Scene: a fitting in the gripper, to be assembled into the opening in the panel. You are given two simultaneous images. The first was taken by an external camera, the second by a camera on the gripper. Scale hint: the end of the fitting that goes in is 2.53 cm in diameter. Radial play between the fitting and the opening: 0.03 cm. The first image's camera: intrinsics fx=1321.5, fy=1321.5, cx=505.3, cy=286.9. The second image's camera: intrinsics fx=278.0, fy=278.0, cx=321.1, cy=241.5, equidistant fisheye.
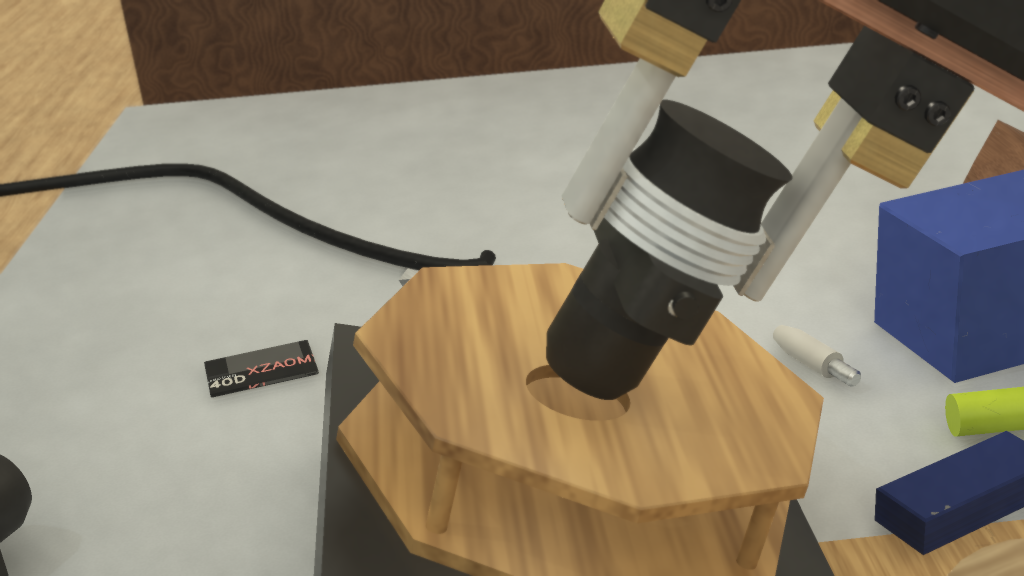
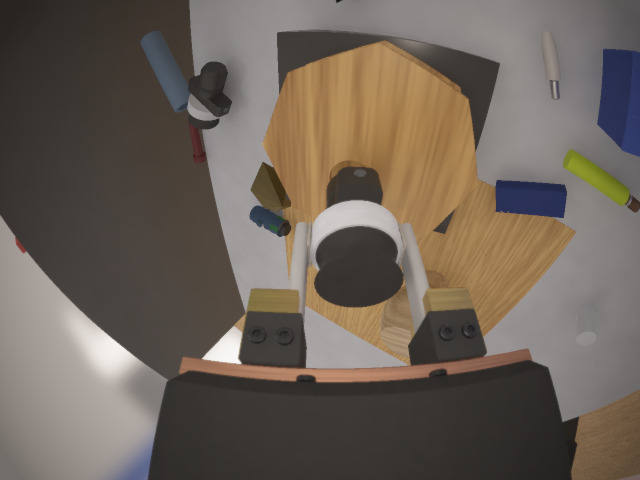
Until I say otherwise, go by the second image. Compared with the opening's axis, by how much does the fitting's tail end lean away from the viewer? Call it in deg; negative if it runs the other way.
-4
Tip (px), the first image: (582, 374)
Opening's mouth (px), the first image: (578, 391)
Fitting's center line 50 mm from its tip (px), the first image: (689, 199)
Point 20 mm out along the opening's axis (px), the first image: (597, 318)
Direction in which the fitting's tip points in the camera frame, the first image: [-0.46, 0.81, 0.35]
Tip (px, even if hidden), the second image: (349, 185)
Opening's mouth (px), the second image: (351, 180)
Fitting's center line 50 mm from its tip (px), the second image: (356, 253)
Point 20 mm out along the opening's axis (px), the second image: (343, 201)
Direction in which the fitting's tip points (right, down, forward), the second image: [0.02, -0.71, 0.71]
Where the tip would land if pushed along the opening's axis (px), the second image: (351, 181)
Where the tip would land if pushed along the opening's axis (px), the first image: (578, 391)

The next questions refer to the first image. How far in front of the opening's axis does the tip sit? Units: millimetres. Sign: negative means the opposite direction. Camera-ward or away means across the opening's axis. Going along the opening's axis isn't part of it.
+0.1

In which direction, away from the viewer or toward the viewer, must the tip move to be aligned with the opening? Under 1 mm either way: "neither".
neither

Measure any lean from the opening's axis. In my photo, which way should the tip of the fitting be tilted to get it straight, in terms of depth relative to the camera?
Away from the camera

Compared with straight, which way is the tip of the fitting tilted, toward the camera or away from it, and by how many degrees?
Toward the camera, 5°
